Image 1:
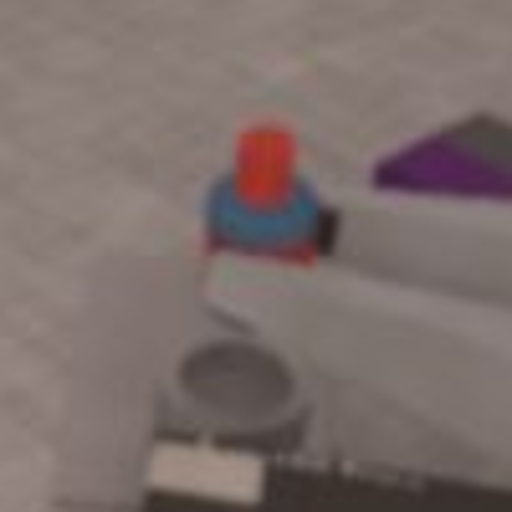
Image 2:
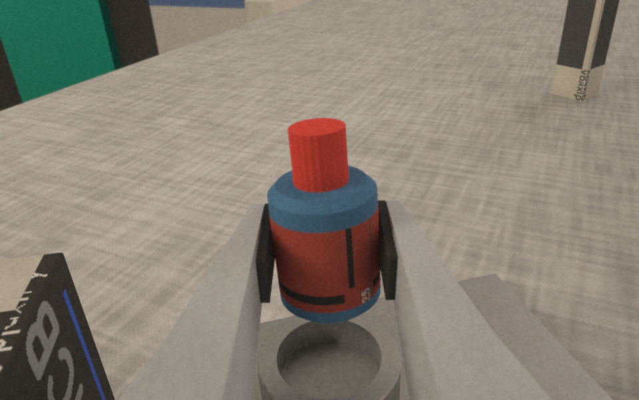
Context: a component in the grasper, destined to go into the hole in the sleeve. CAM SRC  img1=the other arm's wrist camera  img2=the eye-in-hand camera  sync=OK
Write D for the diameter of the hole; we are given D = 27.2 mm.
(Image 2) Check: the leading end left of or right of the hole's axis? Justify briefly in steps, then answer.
Leading end at (330,296), hole at (328,355)
Gap along the axis ≈ 20.6 mm
Pushed straight in, it lands at (333,358)
Its miss has a component of 4.4 px right
Scale that way ≈ 3.87 px/mm
Offset = 4.4 / 3.87 = 1.1 mm
=> Right
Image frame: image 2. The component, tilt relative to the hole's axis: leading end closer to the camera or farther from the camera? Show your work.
Leading end at (330,296)
30 mm back along its center line: (321,180)
If it were straight, that would be at (326,184)
The difference has a component of 4.7 px farther from the camera
At about 2.21 px/mm, that's 4.7 / 2.21 = 2.1 mm
Its rear end leans asin(2.1 / 30) = 4° that way, so its leading end points closer to the camera
=> Closer
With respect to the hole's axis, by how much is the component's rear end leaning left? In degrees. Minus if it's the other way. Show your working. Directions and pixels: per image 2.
Leading end at (330,296)
30 mm back along its center line: (321,180)
If it were straight, that would be at (326,184)
The difference has a component of 4.9 px left
At about 4.75 px/mm, that's 4.9 / 4.75 = 1.0 mm
Its rear end leans asin(1.0 / 30) = 2° that way, so its leading end points right
=> 2
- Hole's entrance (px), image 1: (237,377)
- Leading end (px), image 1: (255,305)
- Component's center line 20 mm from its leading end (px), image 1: (260,230)
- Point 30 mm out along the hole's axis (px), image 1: (253,272)
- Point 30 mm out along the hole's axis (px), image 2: (324,261)
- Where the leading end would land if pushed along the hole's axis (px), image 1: (243,375)
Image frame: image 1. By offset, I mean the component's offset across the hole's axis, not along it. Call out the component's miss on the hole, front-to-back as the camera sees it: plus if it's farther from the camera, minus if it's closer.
+0.9 mm
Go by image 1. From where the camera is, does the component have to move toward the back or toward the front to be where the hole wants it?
front
